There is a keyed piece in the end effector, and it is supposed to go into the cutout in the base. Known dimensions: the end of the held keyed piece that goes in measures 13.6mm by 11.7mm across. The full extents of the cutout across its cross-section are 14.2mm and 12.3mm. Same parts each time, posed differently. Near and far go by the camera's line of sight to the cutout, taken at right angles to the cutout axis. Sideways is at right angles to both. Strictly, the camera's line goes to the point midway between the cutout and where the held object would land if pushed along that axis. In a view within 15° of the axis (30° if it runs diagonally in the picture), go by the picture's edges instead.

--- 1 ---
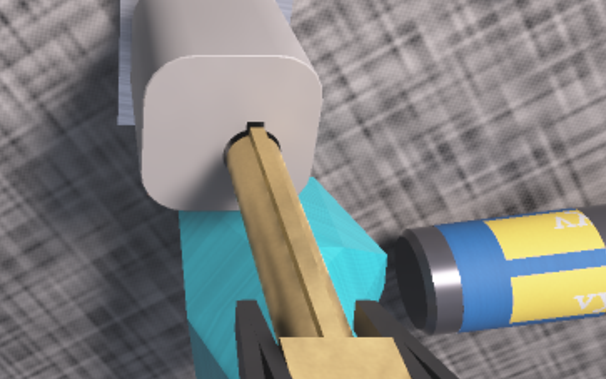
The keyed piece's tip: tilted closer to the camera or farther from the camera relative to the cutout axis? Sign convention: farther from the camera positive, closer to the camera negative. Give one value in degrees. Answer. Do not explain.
0
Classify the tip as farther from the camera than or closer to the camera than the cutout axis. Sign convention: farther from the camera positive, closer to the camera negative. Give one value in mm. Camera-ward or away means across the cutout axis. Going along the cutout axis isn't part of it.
0
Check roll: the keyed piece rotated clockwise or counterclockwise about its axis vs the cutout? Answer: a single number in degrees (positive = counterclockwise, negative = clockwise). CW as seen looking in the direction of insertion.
0
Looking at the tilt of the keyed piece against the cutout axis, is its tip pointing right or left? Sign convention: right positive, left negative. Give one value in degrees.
0
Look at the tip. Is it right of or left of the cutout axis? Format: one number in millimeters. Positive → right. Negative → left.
0
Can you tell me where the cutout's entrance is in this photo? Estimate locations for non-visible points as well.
[251, 154]
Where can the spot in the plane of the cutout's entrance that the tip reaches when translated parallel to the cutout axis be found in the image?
[251, 154]
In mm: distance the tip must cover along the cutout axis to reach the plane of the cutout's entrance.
1 mm

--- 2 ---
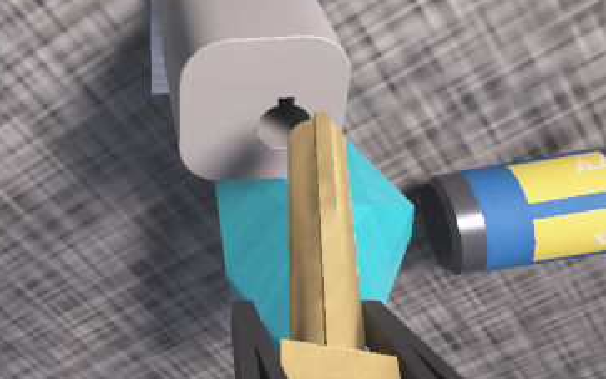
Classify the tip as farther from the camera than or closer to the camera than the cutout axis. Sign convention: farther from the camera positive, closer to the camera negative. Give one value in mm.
-4
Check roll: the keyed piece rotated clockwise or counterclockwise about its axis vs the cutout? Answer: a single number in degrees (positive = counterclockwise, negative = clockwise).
-3
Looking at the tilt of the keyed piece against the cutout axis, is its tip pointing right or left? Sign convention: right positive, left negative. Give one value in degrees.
11
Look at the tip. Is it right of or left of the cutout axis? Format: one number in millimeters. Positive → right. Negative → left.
6
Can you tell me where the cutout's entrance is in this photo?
[283, 126]
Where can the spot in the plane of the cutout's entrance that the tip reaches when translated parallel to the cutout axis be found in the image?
[301, 104]
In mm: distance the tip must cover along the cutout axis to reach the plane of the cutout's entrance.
14 mm

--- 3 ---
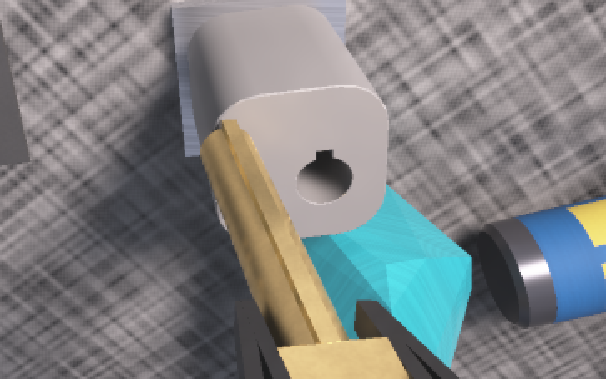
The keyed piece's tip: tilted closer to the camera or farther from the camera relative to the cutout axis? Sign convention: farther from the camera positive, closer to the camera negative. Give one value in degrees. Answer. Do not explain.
-4
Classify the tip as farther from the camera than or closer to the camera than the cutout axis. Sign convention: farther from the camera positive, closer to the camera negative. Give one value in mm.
-17
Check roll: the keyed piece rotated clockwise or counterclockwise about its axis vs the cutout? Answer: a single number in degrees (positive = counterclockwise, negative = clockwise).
-6
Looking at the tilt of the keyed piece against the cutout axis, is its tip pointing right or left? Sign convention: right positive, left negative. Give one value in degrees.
-4
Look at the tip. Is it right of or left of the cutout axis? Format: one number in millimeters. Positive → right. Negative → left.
-17
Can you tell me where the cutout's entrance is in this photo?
[324, 181]
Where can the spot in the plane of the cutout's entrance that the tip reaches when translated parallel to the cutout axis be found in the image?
[225, 146]
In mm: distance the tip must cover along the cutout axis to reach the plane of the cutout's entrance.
1 mm

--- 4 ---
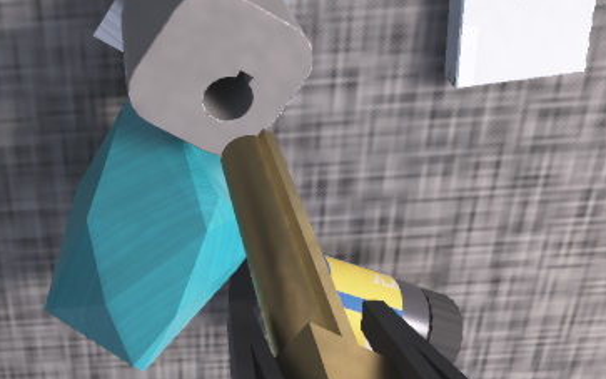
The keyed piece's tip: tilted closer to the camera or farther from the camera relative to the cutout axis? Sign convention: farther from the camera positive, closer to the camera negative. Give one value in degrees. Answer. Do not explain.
0
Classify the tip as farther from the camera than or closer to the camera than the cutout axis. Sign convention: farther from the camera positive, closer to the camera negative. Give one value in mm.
0
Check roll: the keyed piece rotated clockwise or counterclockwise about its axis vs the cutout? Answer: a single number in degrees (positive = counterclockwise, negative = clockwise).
0
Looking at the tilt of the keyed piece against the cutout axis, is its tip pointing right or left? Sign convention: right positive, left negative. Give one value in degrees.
0
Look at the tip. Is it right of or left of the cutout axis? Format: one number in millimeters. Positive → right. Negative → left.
0
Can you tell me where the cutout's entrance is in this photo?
[227, 99]
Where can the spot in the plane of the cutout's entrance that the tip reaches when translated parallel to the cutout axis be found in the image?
[228, 98]
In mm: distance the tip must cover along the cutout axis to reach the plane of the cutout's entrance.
27 mm

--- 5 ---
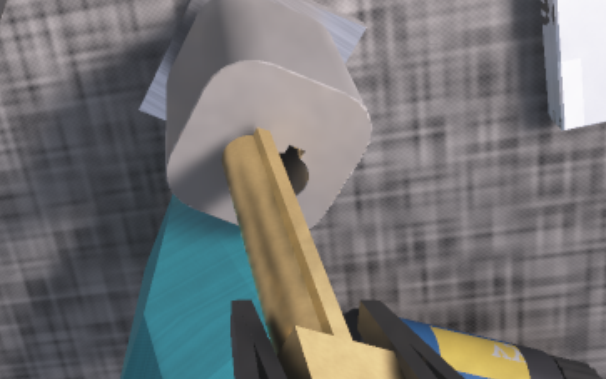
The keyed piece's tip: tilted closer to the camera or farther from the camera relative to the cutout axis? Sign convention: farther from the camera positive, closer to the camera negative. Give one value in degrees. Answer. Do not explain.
-3
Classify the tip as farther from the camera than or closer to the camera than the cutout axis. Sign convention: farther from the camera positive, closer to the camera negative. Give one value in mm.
-7
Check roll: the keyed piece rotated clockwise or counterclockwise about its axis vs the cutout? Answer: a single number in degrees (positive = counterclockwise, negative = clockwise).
2
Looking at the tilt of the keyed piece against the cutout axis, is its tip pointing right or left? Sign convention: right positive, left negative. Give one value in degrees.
-5
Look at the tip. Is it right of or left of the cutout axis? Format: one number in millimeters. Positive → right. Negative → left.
-6
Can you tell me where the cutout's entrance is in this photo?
[279, 177]
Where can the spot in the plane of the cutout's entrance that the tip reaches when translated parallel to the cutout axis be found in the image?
[247, 155]
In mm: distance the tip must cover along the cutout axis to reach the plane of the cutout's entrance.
1 mm
